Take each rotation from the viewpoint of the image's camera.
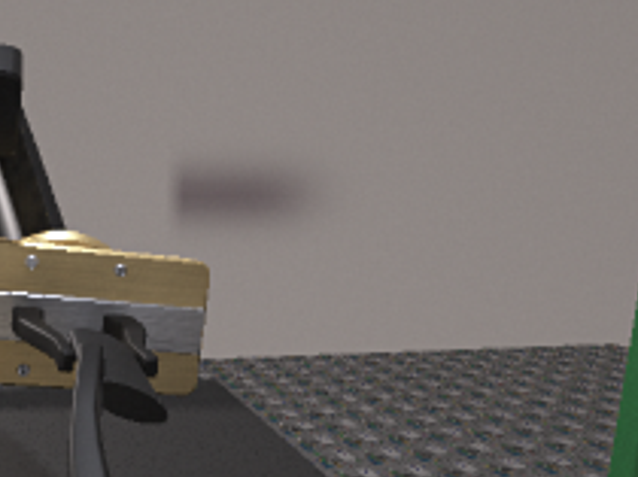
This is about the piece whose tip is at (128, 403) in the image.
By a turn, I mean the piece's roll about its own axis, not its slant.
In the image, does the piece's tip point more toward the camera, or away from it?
Toward
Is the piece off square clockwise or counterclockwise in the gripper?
Clockwise
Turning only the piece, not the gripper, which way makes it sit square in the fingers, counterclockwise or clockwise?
Counterclockwise
